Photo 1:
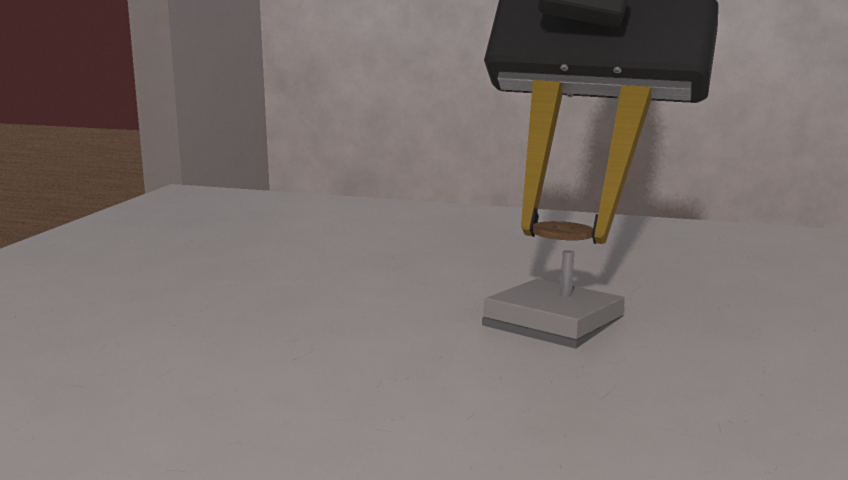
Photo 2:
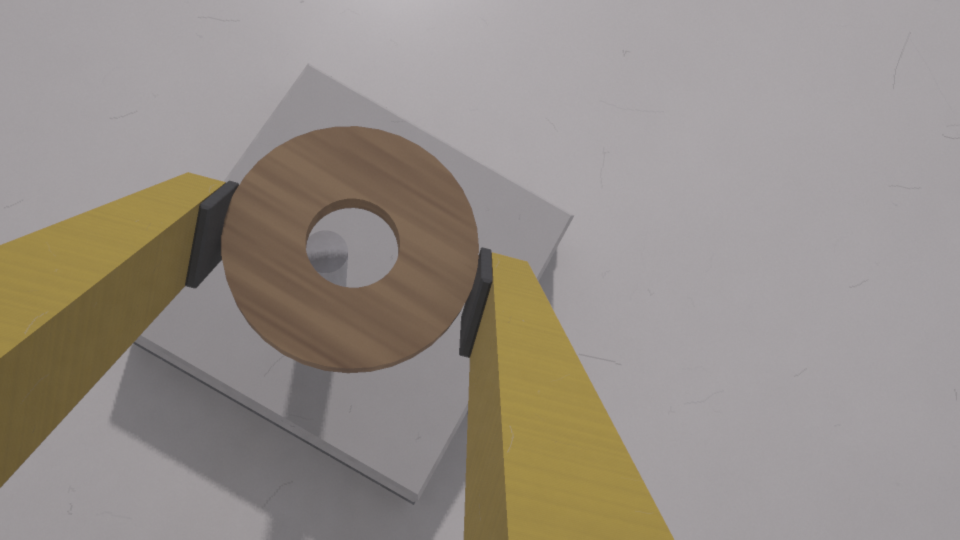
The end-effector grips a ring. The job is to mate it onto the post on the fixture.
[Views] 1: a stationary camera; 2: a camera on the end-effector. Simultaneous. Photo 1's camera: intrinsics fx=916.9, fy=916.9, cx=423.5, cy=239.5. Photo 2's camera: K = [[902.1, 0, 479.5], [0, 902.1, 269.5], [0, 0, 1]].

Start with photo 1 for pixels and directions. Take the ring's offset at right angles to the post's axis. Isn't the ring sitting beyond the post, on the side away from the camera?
Yes
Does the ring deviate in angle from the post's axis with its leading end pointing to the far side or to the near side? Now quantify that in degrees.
0°
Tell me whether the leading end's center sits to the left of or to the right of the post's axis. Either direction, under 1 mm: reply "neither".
Left
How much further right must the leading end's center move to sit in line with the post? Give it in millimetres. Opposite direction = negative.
4.3
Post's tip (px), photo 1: (568, 251)
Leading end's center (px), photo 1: (562, 233)
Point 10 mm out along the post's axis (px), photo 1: (569, 235)
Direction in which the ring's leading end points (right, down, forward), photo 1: [-0.04, 0.97, 0.22]
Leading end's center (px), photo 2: (352, 250)
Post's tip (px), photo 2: (325, 251)
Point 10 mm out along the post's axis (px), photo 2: (324, 231)
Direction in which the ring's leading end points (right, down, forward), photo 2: [-0.16, 0.29, 0.95]
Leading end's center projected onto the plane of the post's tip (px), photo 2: (351, 270)
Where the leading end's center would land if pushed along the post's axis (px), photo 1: (561, 250)
